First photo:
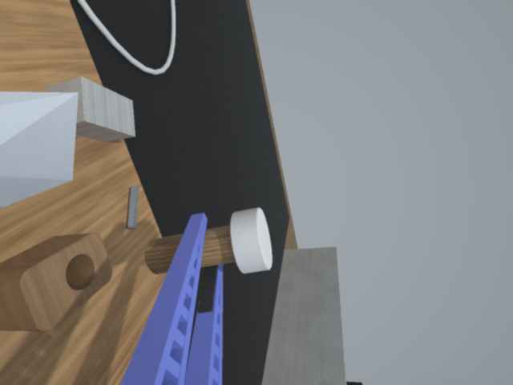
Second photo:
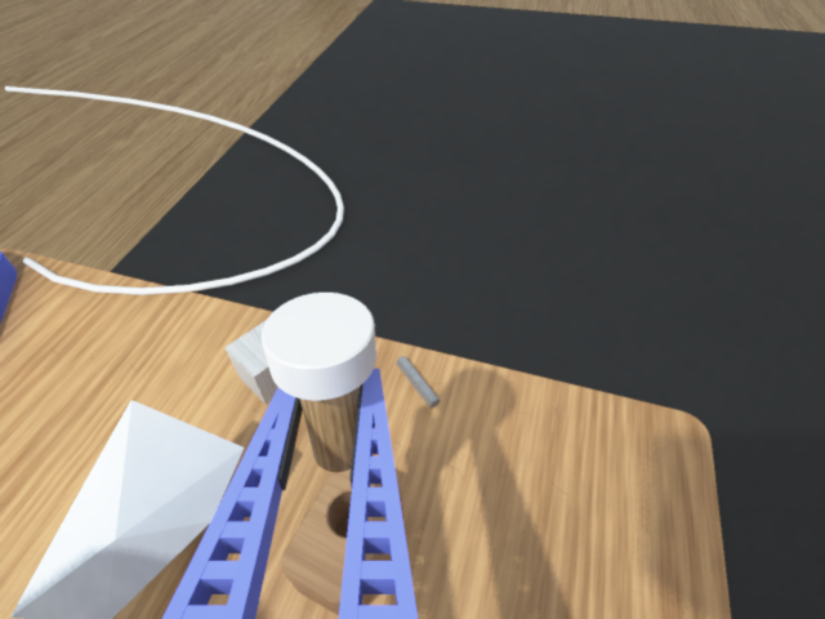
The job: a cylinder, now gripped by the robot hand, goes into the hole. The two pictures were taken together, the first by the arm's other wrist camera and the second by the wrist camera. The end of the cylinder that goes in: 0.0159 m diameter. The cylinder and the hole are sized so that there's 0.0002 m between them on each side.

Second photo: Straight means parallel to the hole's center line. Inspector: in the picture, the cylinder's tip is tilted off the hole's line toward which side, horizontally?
Left
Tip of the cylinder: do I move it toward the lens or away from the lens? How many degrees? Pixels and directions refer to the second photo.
Away from the lens, 7°
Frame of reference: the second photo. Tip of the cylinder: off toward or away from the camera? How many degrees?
Toward, 7°
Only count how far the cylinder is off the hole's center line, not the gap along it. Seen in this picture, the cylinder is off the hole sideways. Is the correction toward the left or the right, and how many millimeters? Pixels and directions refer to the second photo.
Toward the left, 2 mm
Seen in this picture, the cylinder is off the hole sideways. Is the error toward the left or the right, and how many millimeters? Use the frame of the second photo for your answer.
Toward the right, 2 mm
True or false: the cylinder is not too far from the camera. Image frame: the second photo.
False
